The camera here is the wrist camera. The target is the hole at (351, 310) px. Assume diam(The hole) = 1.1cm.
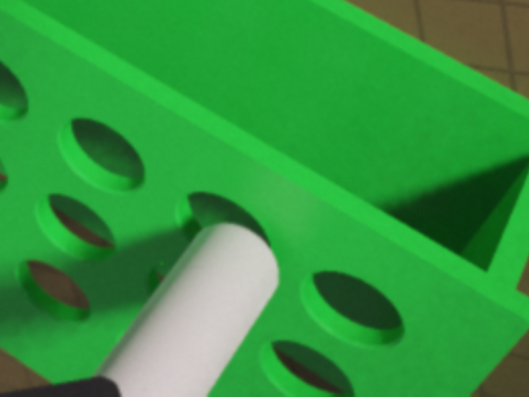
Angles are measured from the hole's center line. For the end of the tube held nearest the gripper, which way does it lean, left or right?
left
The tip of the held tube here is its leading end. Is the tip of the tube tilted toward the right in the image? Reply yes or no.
yes
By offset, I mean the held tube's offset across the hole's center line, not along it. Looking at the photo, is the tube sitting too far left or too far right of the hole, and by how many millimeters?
Too far left, 12.8 mm
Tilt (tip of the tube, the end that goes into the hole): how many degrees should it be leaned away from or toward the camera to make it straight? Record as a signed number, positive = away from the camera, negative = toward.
-6°
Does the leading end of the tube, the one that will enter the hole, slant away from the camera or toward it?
away
